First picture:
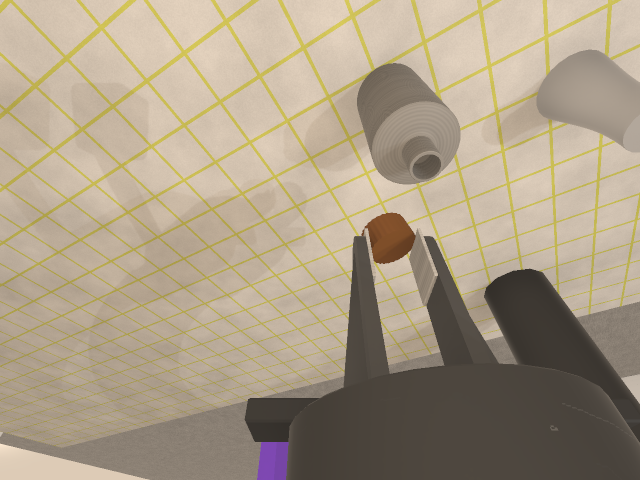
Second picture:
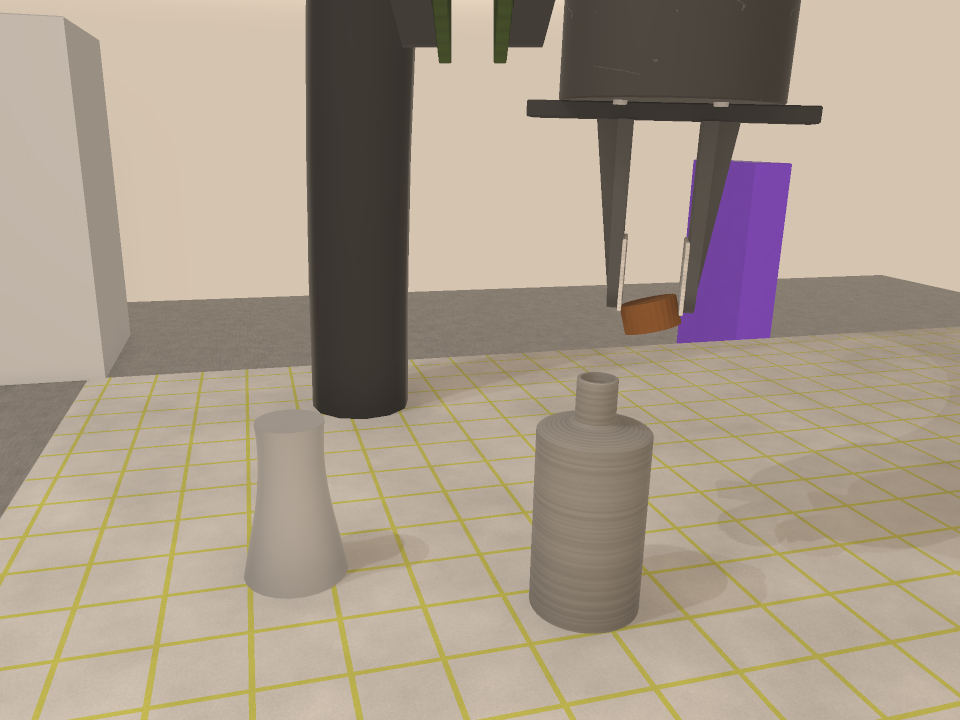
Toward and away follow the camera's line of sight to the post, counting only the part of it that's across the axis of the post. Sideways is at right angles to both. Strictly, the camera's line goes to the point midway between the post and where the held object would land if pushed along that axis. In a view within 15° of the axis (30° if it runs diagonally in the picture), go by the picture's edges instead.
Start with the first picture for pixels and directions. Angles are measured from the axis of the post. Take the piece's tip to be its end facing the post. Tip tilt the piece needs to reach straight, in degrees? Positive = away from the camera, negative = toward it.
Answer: +11°
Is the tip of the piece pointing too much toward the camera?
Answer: Yes
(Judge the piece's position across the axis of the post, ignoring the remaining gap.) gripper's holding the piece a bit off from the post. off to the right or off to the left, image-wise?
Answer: to the left
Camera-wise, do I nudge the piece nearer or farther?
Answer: nearer
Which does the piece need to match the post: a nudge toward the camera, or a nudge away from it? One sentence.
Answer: It needs a nudge toward the camera.
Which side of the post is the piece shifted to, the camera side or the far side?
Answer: The far side, 14.1 mm.
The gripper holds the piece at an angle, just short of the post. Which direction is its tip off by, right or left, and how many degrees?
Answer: Left, 12 degrees
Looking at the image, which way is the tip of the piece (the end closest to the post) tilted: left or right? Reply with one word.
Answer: left
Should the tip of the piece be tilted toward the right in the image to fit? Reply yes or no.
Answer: yes
